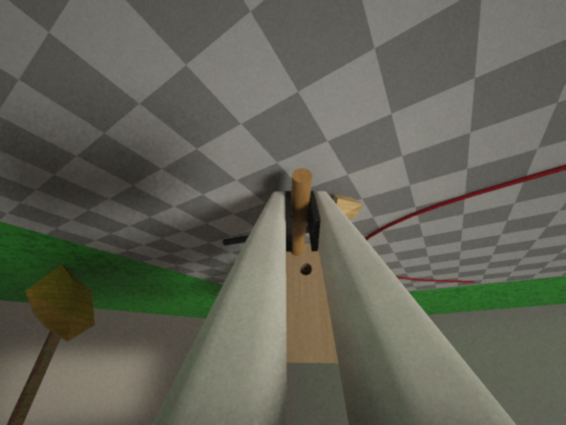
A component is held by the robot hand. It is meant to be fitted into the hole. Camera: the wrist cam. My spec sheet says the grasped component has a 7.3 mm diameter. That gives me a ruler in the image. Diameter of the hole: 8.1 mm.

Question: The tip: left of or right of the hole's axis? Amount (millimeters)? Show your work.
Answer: Tip at (296, 249), hole at (305, 268)
Gap along the axis ≈ 29.3 mm
Pushed straight in, it lands at (300, 266)
Its miss has a component of 4.6 px left
Scale that way ≈ 1.52 px/mm
Offset = 4.6 / 1.52 = 3.0 mm
Answer: Left, 3.0 mm
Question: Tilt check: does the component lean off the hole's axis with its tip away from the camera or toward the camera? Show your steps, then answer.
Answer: Tip at (296, 249)
50 mm back along its center line: (301, 188)
If it were straight, that would be at (285, 200)
The difference has a component of 9.5 px away from the camera
At about 2.18 px/mm, that's 9.5 / 2.18 = 4.4 mm
Its back end leans asin(4.4 / 50) = 5° that way, so its tip points toward the camera
Answer: Toward
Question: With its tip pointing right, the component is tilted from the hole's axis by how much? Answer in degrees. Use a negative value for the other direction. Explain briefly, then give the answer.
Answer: Tip at (296, 249)
50 mm back along its center line: (301, 188)
If it were straight, that would be at (285, 200)
The difference has a component of 17.6 px right
At about 2.66 px/mm, that's 17.6 / 2.66 = 6.6 mm
Its back end leans asin(6.6 / 50) = 8° that way, so its tip points left
Answer: -8
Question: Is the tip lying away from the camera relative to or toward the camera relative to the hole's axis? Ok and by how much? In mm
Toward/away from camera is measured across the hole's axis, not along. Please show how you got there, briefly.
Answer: Tip at (296, 249), hole at (305, 268)
Gap along the axis ≈ 29.3 mm
Pushed straight in, it lands at (300, 266)
Its miss has a component of 3.7 px away from the camera
Scale that way ≈ 1.49 px/mm
Offset = 3.7 / 1.49 = 2.5 mm
Answer: Away, 2.5 mm
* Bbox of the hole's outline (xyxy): [299, 262, 311, 274]
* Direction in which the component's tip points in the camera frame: [0.00, 0.59, 0.81]
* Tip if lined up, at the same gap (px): (302, 253)
